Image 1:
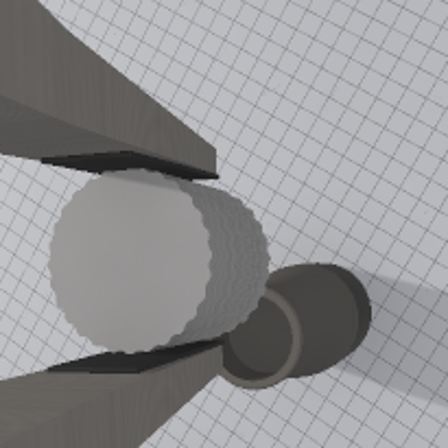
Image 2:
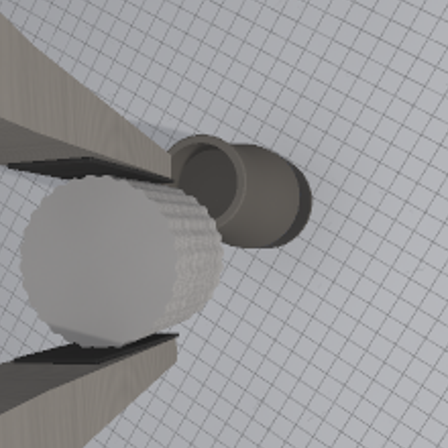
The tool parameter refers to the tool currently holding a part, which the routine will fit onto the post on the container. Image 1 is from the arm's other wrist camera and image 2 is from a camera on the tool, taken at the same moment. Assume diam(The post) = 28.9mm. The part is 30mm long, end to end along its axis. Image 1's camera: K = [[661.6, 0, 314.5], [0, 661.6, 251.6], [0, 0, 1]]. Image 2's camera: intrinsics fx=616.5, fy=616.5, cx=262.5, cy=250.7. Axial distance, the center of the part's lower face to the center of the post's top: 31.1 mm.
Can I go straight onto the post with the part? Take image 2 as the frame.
No. Move the part 20.8 mm toward the top of the picture and 3.7 mm away from the viewer. Then slide it straight on.
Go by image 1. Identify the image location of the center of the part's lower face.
(199, 262)
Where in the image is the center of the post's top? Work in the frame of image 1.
(251, 337)
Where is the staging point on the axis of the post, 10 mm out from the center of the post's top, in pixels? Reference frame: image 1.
(237, 342)
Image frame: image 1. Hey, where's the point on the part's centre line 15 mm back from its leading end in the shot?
(166, 261)
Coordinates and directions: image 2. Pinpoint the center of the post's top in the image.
(199, 183)
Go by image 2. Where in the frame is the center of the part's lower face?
(156, 256)
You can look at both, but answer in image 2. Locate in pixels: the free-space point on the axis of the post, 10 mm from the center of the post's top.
(186, 179)
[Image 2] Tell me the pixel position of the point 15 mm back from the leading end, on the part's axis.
(128, 259)
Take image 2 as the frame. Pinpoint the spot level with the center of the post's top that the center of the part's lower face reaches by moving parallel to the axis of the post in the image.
(201, 255)
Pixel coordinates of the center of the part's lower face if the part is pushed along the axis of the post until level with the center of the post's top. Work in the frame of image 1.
(248, 260)
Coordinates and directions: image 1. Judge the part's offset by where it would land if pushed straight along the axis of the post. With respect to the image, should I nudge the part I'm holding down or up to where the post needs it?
down
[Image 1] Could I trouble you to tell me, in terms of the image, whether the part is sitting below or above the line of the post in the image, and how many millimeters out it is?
Above, 20.9 mm
